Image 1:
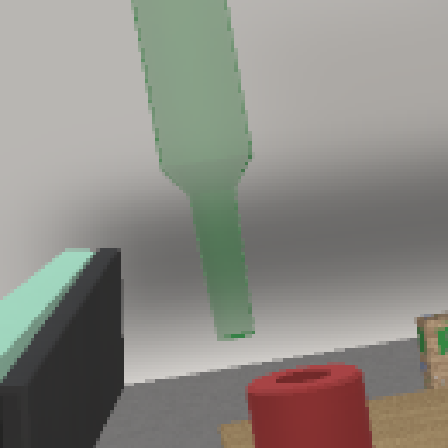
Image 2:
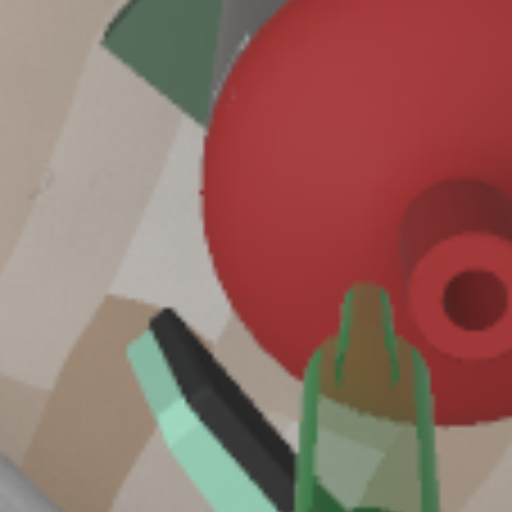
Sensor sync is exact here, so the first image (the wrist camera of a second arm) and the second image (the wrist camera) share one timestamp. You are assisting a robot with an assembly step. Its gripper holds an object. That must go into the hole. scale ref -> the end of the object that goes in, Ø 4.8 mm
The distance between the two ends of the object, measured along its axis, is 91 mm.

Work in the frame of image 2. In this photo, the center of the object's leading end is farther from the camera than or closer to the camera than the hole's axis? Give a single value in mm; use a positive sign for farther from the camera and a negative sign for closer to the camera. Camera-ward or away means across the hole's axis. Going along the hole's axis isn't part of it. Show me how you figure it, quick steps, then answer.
Image 2: leading end at (366, 304), hole at (475, 299)
Image 1: leading end at (235, 336), hole at (303, 376)
Let g be the gap along the axis, d the offset away from image 2's camera, and s the offset to the right in image 2
s ≈ -8.9 mm
In image 2 it looks -1.6 mm out along the axis: 0.36 g + 0.93 d + 0.06 s = -1.6
In image 1 it looks 5.0 mm out along the axis: 0.98 g - 0.16 d - 0.1 s = 5.0
Solving: g = 3.8 mm, d = -2.6 mm
Answer: -2.6
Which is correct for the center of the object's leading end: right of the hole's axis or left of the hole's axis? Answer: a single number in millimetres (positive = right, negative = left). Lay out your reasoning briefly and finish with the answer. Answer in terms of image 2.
Leading end at (366, 304), hole at (475, 299)
Gap along the axis ≈ 3.8 mm
Pushed straight in, it lands at (365, 288)
Its miss has a component of 106.7 px left
Scale that way ≈ 12.0 px/mm
Offset = 106.7 / 12.0 = 8.9 mm
Answer: -8.9
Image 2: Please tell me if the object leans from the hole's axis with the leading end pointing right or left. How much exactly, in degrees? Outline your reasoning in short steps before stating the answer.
Leading end at (366, 304)
30 mm back along its center line: (367, 455)
If it were straight, that would be at (382, 461)
The difference has a component of 14.3 px left
At about 14.7 px/mm, that's 14.3 / 14.7 = 1.0 mm
Its rear end leans asin(1.0 / 30) = 2° that way, so its leading end points right
Answer: right, 2 deg
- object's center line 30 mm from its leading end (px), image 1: (186, 42)
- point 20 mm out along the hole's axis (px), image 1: (273, 169)
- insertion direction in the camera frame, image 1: [0.15, 0.98, 0.10]
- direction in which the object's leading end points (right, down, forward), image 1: [0.16, 0.98, 0.06]
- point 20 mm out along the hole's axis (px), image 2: (498, 394)
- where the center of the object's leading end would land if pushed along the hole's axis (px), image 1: (241, 372)
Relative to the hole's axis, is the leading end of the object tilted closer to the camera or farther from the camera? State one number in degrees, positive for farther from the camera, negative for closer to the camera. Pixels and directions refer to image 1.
-2
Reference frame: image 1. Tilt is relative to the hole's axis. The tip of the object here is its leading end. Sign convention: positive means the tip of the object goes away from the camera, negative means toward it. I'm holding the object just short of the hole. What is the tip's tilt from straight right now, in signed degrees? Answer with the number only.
-2
